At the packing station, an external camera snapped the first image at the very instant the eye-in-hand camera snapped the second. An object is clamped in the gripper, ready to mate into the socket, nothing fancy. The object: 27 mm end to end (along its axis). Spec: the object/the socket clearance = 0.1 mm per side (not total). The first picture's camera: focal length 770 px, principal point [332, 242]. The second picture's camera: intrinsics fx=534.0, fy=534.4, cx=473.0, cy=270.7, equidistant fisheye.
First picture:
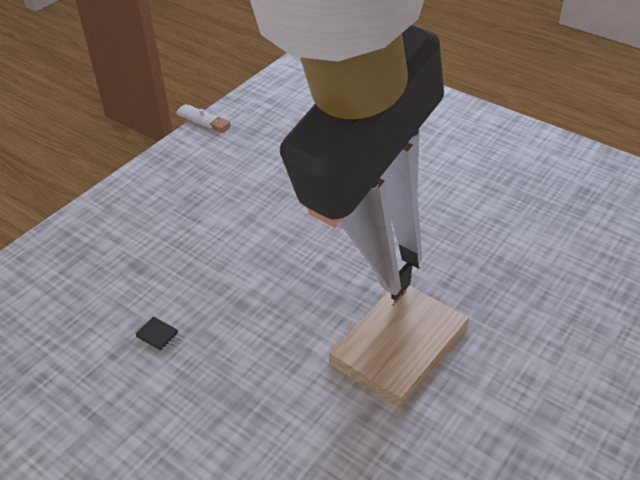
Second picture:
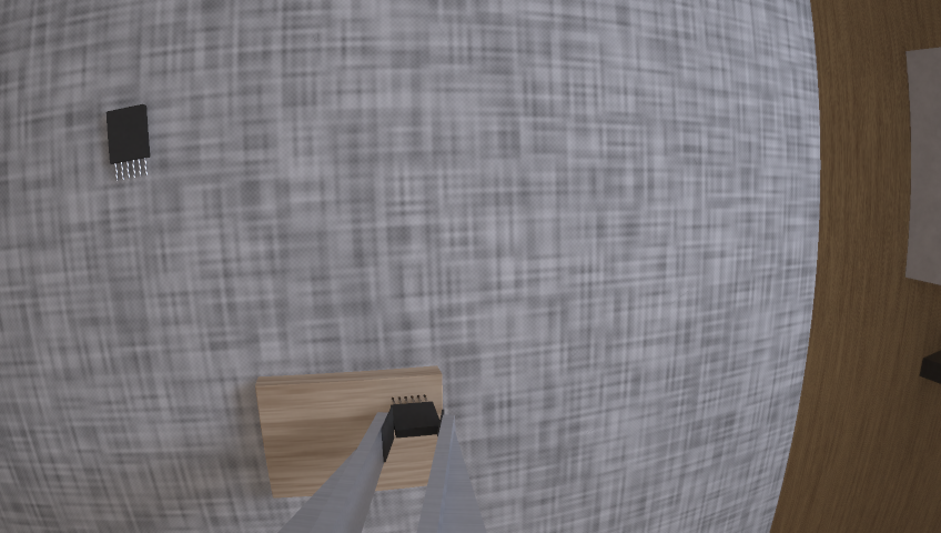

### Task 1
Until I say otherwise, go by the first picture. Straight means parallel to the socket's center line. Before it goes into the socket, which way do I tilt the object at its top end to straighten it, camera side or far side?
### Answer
Far side

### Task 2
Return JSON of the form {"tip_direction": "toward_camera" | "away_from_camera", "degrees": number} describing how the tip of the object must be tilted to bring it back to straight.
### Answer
{"tip_direction": "toward_camera", "degrees": 2.7}

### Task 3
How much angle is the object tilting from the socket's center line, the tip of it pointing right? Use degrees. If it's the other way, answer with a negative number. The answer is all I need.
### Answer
-0.9

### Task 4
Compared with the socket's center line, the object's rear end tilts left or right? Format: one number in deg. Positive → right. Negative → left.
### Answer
0.9

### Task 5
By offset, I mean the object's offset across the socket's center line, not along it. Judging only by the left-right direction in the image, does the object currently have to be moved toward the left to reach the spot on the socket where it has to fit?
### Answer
Yes
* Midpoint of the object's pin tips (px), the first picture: [399, 298]
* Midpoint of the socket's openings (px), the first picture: [398, 298]
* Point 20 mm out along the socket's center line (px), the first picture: [400, 276]
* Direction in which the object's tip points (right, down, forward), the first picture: [0.00, 0.68, 0.73]
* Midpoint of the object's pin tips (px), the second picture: [409, 399]
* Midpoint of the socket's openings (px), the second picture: [408, 397]
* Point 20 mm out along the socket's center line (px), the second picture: [417, 418]
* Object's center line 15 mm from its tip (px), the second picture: [414, 416]
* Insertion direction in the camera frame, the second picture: [-0.26, -0.16, 0.95]
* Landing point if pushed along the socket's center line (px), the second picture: [409, 399]
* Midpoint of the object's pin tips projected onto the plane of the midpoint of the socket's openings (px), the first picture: [399, 299]
